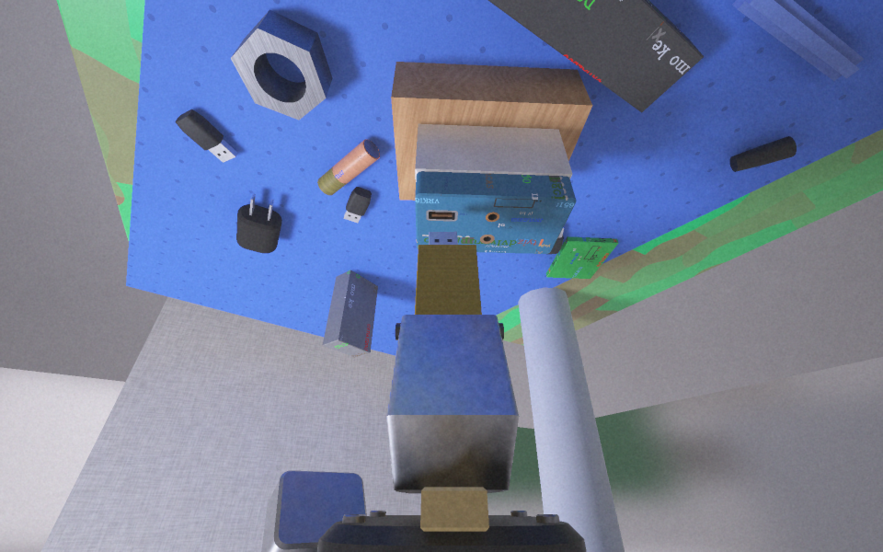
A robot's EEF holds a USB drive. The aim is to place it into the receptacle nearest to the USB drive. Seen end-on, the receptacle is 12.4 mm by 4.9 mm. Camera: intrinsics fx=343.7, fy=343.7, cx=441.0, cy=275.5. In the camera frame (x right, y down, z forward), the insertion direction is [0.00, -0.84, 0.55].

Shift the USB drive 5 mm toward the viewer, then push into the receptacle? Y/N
No. That move goes the wrong way. Swing the USB drive's back end 7.6 degrees away from the viewer, pivoting on its tip. Turn it 2.4 degrees clockwise, as seen from its back end. Move the USB drive 5 mm away from the viewer. Then slide it straight in.
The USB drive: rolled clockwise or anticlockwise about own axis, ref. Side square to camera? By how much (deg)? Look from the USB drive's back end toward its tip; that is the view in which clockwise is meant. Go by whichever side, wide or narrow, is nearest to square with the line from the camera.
1.4 degrees clockwise
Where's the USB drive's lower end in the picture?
[442, 235]
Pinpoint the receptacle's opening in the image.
[441, 215]
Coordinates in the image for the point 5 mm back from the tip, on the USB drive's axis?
[443, 243]
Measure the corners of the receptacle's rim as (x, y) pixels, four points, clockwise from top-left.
[428, 211], [455, 212], [454, 219], [428, 218]
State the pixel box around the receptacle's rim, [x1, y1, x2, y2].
[428, 211, 455, 219]
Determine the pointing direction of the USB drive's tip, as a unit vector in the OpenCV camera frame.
[-0.02, -0.76, 0.65]
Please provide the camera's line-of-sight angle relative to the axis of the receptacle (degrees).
46.9
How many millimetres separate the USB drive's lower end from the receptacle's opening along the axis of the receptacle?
16 mm
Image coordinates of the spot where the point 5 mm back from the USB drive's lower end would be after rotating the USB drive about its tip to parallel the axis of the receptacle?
[442, 244]
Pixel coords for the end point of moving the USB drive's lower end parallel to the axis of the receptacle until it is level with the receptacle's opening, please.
[442, 208]
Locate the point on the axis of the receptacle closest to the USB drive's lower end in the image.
[442, 242]
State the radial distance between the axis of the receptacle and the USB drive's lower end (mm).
5
